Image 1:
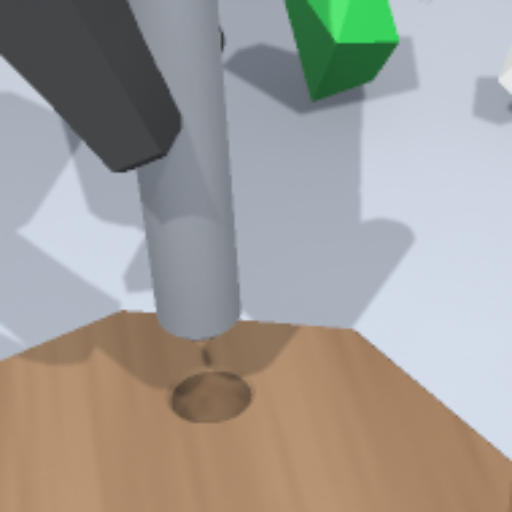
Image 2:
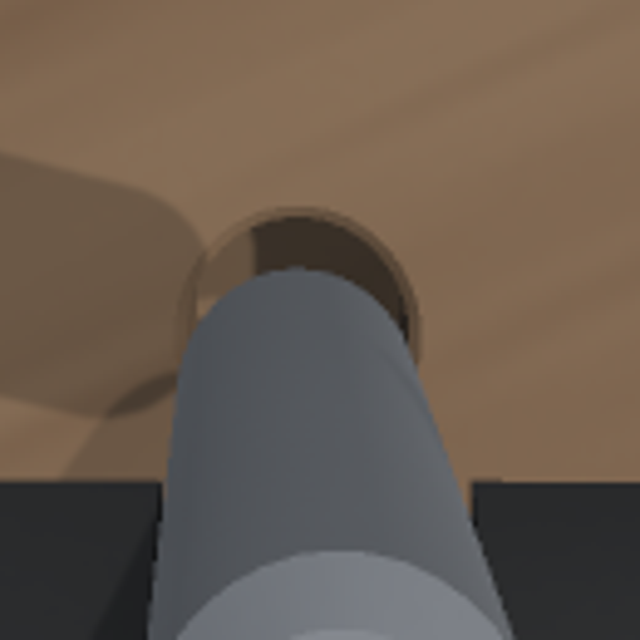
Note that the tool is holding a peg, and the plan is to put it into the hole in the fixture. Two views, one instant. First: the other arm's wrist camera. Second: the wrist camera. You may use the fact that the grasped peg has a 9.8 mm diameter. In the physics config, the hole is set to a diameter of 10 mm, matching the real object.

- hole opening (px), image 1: x=210, y=393
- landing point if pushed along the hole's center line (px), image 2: x=297, y=339

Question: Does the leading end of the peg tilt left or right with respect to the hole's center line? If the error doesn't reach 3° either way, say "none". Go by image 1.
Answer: none
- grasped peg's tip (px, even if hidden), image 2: x=296, y=391
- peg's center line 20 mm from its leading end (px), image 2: x=308, y=497
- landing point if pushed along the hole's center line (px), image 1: x=209, y=393
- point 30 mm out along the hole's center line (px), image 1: x=181, y=175
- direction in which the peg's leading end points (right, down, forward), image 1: [0.02, 0.67, 0.74]
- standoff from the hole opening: 0.011 m

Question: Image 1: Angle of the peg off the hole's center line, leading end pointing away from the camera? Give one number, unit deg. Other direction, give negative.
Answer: +2

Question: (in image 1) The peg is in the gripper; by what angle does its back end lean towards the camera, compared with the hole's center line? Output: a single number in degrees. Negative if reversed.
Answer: +2
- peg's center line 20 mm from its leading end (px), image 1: x=183, y=169
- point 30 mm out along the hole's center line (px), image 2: x=294, y=507
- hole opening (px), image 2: x=297, y=336
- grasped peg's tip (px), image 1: x=200, y=321
